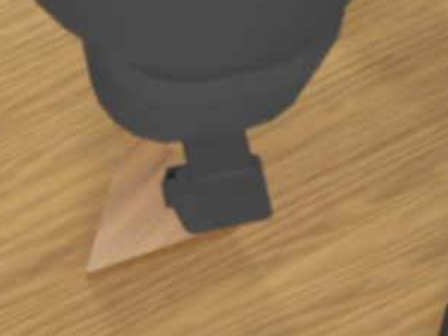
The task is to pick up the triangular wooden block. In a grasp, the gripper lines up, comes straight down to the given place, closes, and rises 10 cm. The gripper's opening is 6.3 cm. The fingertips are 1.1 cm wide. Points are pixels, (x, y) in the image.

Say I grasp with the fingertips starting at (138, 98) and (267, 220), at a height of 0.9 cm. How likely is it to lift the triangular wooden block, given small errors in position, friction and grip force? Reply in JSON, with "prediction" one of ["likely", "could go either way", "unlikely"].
{"prediction": "unlikely"}
